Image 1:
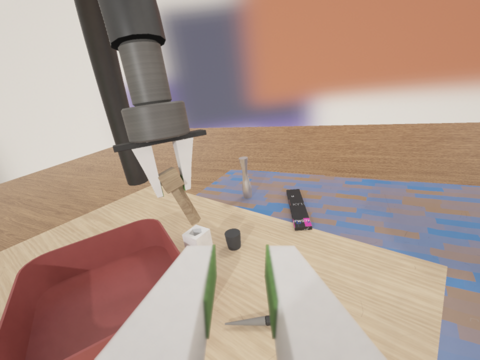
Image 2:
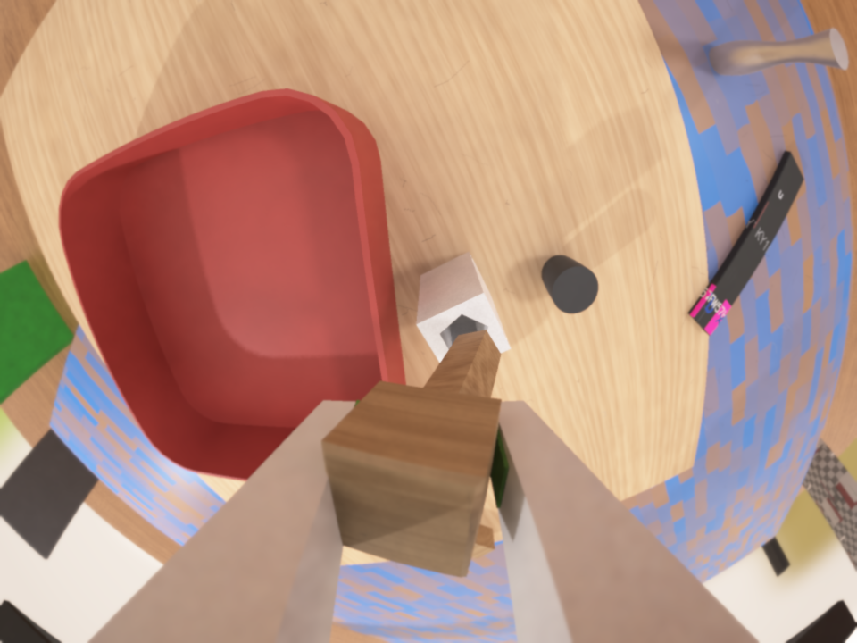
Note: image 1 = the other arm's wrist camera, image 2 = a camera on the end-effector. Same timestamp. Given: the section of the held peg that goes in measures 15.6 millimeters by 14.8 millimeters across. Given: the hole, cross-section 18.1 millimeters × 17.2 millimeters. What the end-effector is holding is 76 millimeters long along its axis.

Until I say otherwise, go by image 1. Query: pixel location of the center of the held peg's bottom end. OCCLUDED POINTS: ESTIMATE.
(195, 221)
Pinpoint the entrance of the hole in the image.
(195, 231)
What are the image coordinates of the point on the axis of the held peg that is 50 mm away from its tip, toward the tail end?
(176, 189)
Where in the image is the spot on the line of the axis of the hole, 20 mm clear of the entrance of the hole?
(193, 218)
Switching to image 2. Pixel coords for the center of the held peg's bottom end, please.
(476, 351)
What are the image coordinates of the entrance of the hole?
(465, 337)
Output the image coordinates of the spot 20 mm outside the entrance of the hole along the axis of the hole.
(470, 368)
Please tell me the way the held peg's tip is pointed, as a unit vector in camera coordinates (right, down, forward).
[0.28, -0.24, 0.93]
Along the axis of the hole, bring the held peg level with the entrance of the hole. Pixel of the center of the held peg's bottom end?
(472, 332)
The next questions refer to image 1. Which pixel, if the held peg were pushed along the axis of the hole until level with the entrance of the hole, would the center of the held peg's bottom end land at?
(197, 230)
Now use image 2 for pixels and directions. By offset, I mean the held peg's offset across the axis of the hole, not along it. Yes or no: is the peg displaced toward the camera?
Yes
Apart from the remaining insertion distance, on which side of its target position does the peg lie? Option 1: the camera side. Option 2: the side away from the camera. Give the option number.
1
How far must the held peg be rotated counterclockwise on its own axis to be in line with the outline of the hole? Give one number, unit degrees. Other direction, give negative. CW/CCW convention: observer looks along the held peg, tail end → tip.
+28
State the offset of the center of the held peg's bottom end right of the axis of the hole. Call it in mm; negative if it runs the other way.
+3.2
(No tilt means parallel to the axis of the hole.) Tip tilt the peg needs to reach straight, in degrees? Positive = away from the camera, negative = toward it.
-15°
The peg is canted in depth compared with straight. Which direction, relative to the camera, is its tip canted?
Away from the camera
